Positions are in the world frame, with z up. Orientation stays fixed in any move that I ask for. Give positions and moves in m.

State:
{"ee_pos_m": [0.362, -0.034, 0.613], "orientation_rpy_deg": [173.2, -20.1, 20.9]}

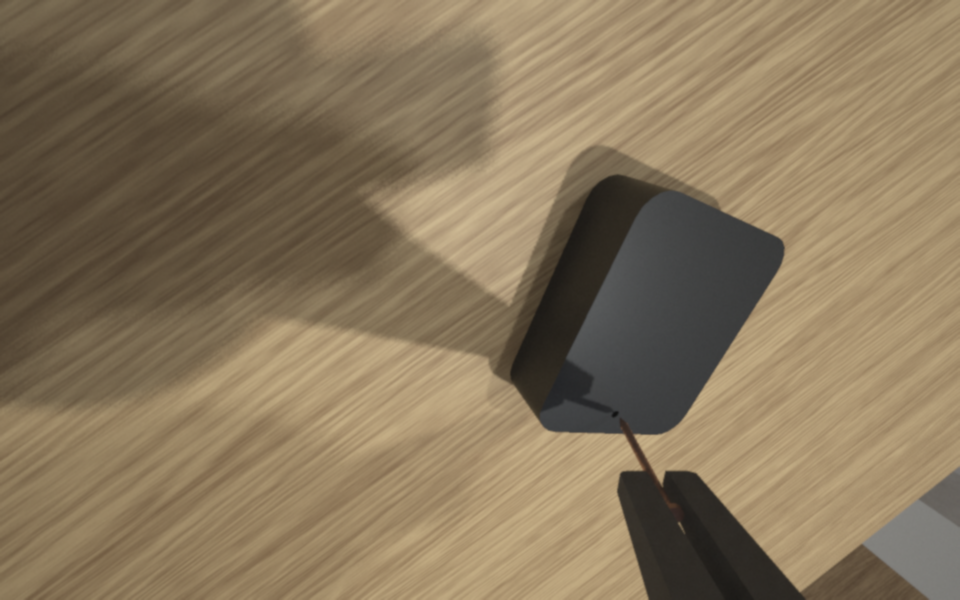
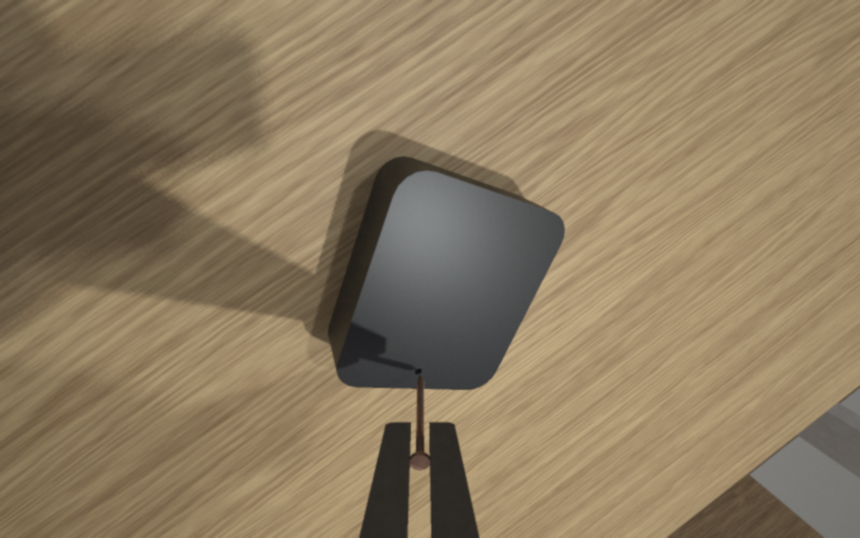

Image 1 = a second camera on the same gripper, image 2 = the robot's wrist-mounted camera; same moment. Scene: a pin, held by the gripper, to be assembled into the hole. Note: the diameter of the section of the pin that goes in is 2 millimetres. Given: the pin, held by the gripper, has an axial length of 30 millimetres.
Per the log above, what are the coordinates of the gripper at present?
[0.362, -0.034, 0.613]
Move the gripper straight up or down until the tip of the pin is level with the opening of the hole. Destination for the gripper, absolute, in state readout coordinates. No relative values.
[0.362, -0.034, 0.611]
